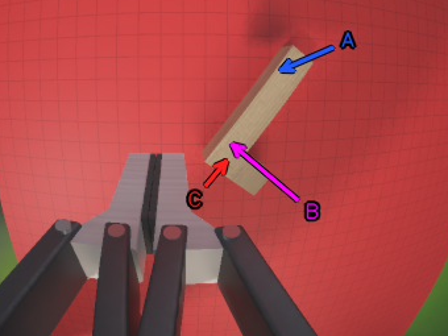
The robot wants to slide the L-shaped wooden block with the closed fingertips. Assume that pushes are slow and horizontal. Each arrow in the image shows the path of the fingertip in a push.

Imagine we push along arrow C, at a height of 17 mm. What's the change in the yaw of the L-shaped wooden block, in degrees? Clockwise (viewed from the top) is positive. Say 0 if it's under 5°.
0
